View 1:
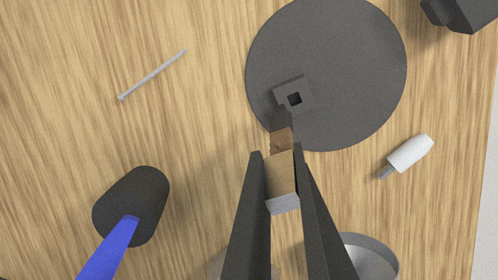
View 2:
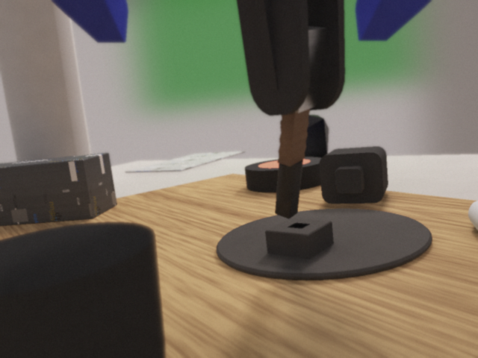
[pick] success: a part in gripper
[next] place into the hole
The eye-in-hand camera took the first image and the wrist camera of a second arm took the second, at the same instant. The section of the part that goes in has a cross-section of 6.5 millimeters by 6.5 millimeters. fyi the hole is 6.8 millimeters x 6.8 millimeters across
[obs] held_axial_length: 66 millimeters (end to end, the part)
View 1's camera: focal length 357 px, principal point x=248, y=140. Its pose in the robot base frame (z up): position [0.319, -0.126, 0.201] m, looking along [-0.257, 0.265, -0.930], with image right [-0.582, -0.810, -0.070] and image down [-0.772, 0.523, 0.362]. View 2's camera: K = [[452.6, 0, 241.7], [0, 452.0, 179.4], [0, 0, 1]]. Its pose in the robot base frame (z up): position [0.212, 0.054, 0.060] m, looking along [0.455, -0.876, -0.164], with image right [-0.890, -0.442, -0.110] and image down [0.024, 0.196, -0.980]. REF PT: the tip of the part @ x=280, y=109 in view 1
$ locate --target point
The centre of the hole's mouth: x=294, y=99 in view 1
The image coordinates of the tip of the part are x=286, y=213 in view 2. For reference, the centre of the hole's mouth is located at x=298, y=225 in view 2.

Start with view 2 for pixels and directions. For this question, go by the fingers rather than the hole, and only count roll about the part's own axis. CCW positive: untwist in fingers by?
-11°

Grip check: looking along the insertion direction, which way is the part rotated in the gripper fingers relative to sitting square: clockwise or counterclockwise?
Counterclockwise

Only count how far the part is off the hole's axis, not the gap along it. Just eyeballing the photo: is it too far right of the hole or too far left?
It's too far left.

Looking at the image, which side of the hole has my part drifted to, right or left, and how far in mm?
Left, 4 mm

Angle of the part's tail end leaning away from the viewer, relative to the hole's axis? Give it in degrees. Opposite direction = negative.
-14

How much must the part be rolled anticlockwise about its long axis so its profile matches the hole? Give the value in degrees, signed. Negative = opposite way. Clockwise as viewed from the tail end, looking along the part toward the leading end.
-1

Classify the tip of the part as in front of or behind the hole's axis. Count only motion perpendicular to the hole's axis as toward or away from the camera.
in front

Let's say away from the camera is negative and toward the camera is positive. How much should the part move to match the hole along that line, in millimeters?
-7 mm

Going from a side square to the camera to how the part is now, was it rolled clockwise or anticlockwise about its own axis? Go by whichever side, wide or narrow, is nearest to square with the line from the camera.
clockwise

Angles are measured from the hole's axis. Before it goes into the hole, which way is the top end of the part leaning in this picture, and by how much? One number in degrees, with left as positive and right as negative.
-10°
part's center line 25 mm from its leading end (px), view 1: x=281, y=139
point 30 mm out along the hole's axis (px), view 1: x=297, y=115
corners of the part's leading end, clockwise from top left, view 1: x=272, y=107, x=283, y=102, x=288, y=112, x=277, y=116
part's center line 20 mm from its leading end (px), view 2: x=291, y=163
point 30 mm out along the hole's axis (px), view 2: x=291, y=148
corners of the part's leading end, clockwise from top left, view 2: x=274, y=213, x=283, y=207, x=298, y=213, x=289, y=219
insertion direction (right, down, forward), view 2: [0.11, 0.98, 0.16]
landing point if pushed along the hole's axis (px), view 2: x=288, y=232
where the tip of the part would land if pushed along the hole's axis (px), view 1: x=280, y=106
